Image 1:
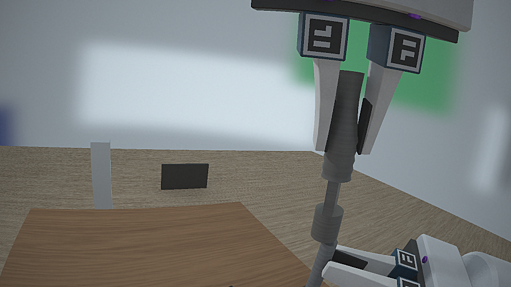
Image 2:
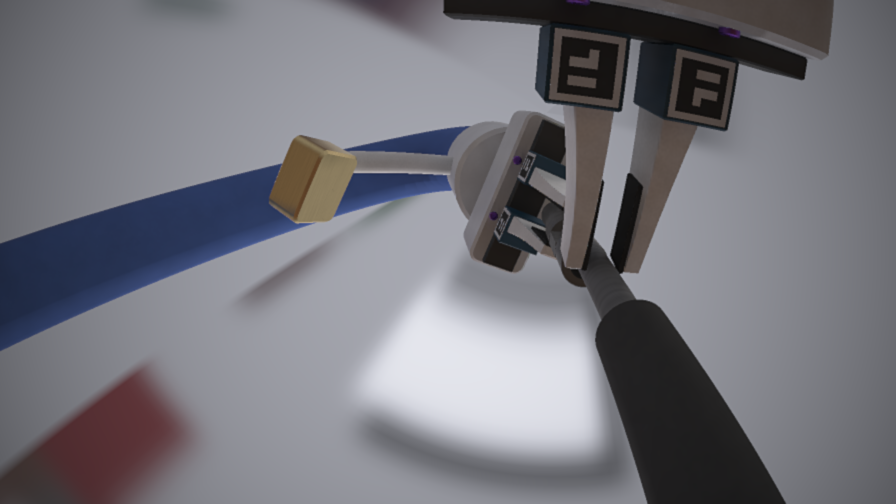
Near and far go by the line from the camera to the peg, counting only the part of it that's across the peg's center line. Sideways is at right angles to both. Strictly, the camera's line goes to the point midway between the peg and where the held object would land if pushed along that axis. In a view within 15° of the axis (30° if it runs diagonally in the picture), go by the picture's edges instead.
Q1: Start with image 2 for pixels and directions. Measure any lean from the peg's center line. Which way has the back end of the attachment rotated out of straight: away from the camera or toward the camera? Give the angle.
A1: Away from the camera, 4°
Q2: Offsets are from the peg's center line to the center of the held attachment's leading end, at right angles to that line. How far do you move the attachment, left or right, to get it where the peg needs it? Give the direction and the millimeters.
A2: 2.3 mm right
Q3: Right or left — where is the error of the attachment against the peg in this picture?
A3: Left
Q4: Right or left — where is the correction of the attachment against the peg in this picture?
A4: Right
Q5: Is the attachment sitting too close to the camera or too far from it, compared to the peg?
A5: Too far
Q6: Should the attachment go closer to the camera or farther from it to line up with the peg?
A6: Closer
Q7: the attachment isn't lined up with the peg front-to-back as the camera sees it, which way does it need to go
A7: forward, toward the camera
